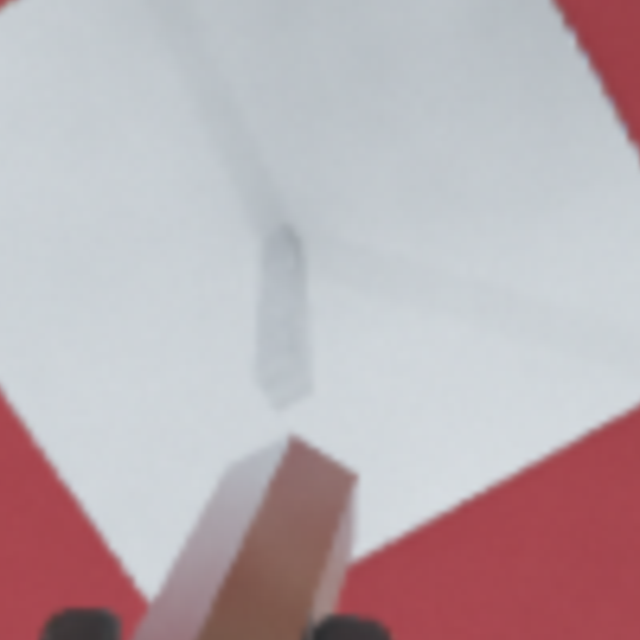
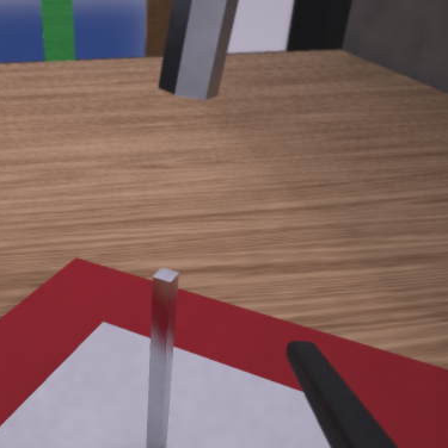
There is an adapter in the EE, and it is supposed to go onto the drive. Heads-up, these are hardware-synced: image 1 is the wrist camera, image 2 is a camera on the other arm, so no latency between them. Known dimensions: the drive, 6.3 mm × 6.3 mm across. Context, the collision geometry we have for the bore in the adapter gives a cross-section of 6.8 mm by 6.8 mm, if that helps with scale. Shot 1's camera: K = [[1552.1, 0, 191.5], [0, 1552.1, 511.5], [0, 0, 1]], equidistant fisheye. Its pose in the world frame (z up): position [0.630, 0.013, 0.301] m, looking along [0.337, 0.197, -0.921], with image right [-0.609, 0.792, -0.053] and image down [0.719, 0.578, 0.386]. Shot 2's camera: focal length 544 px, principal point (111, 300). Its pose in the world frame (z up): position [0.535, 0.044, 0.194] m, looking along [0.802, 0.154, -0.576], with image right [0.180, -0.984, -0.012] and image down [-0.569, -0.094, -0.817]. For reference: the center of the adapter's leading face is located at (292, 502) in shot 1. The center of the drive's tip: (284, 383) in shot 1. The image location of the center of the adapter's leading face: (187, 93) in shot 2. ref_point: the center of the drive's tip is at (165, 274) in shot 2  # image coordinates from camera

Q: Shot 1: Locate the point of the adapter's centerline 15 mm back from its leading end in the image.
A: (266, 564)
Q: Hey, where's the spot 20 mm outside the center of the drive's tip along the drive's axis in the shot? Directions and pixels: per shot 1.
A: (284, 433)
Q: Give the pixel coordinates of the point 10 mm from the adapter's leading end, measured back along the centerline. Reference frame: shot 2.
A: (196, 49)
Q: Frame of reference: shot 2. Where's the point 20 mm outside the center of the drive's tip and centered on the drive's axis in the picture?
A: (169, 217)
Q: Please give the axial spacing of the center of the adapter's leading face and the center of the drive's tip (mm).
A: 56.5 mm
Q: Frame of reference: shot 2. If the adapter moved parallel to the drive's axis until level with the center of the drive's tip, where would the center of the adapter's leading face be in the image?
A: (174, 284)
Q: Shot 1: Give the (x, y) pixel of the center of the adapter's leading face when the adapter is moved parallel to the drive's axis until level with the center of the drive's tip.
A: (289, 341)
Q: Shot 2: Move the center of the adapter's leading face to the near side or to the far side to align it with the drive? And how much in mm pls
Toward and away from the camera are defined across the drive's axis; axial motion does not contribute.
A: far side, 5.2 mm
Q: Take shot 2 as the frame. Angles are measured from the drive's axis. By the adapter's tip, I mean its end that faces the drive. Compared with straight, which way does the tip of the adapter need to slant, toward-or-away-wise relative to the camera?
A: Away from the camera
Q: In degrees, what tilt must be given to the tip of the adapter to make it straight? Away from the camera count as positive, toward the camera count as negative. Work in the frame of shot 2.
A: +5°
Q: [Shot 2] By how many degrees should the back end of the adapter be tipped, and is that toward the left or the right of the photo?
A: 8°, toward the left.
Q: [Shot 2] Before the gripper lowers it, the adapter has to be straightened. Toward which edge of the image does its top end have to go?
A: Left
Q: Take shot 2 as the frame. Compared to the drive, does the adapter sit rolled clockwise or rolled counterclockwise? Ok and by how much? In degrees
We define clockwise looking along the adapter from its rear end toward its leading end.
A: clockwise, 2 deg
